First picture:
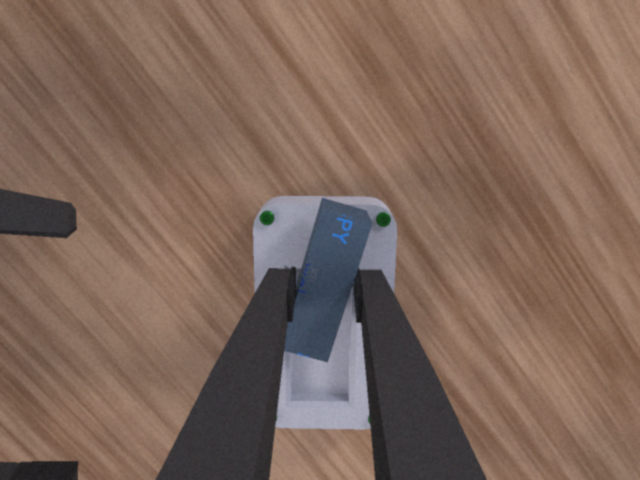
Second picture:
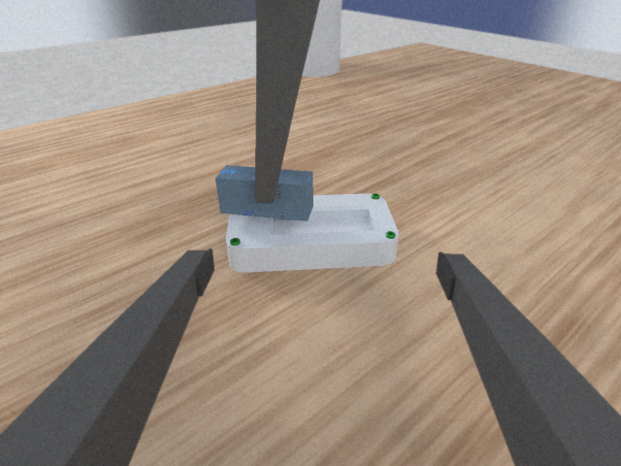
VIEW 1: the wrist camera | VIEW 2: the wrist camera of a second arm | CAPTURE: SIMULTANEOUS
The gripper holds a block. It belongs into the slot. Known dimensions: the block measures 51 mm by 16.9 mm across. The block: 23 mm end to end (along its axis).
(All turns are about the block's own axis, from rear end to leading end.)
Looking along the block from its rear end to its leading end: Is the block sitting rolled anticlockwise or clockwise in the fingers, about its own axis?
clockwise
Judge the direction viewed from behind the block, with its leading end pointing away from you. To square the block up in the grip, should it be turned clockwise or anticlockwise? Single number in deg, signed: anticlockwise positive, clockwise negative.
15.6
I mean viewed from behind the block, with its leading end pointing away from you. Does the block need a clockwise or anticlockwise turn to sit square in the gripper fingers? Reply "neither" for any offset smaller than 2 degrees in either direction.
anticlockwise
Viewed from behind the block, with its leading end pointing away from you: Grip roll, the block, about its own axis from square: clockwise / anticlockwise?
clockwise
